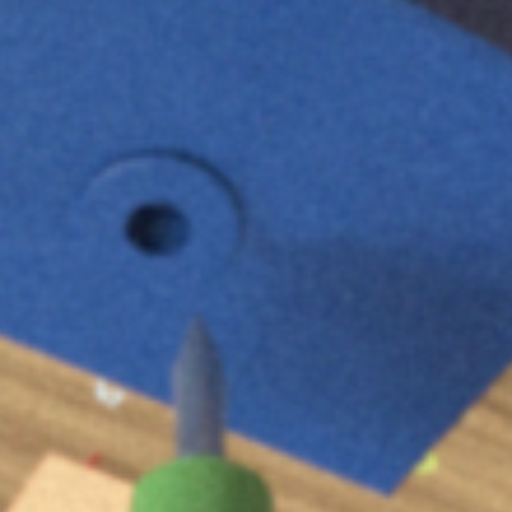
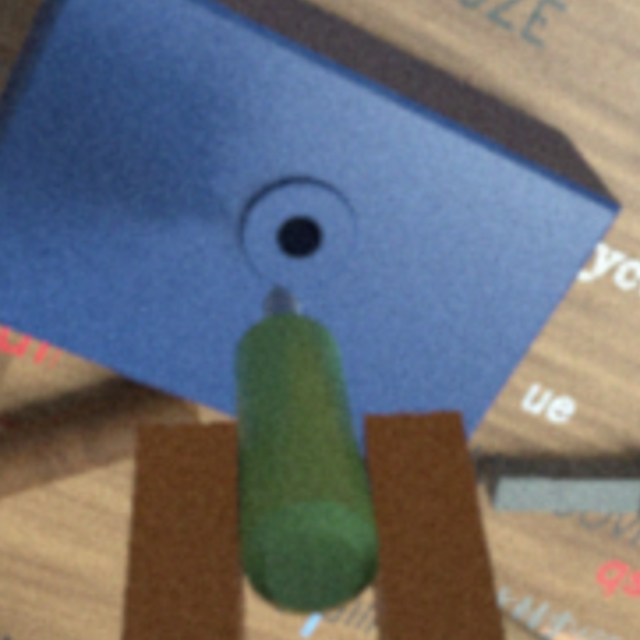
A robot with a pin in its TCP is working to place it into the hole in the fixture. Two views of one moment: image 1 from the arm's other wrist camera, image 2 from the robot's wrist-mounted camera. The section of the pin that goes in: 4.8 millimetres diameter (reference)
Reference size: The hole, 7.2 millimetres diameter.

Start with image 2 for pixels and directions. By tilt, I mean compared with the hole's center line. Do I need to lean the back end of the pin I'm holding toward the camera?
No.
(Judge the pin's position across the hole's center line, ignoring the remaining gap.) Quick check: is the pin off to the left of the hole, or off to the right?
It's off to the left.
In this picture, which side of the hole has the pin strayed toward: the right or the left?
It has strayed toward the left.
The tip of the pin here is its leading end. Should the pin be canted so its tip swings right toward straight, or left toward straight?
Left
